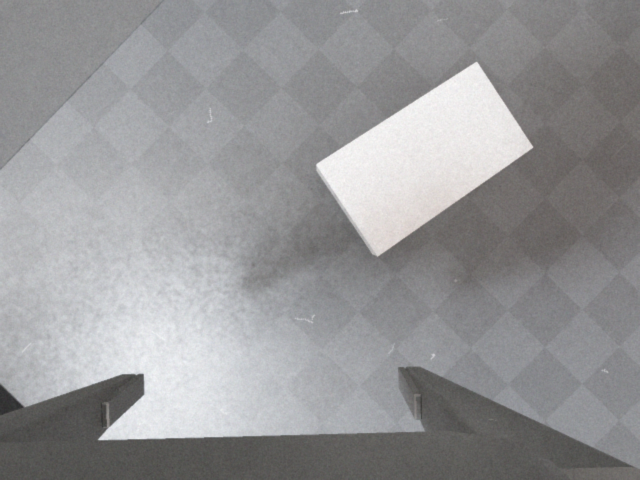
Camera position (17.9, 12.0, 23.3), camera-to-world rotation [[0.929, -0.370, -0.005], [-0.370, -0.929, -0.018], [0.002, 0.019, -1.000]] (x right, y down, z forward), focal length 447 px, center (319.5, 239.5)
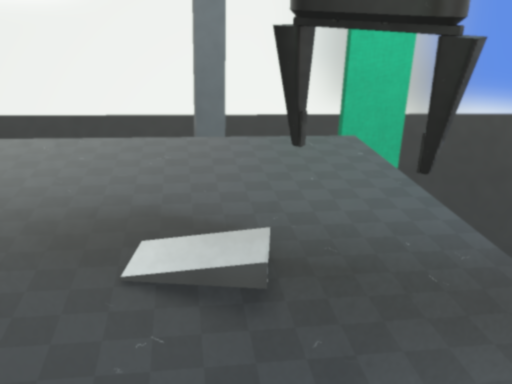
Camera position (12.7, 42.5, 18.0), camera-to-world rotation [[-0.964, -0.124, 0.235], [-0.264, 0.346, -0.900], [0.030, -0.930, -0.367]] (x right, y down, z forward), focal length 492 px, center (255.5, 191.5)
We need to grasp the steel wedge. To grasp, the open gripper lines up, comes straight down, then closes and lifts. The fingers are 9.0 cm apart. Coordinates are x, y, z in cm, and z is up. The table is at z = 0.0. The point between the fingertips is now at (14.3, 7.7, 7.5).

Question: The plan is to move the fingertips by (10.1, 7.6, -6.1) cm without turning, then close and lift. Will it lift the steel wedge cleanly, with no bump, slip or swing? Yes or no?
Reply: No

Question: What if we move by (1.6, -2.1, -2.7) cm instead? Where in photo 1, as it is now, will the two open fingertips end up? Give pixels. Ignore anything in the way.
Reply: (224, 393) and (440, 387)

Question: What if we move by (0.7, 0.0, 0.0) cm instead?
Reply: (162, 376) and (415, 370)

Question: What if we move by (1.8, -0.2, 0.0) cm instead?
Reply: (194, 371) and (447, 364)

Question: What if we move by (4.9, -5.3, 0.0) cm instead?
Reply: (328, 469) and (580, 463)

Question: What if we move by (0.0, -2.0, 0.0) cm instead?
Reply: (166, 436) and (418, 429)
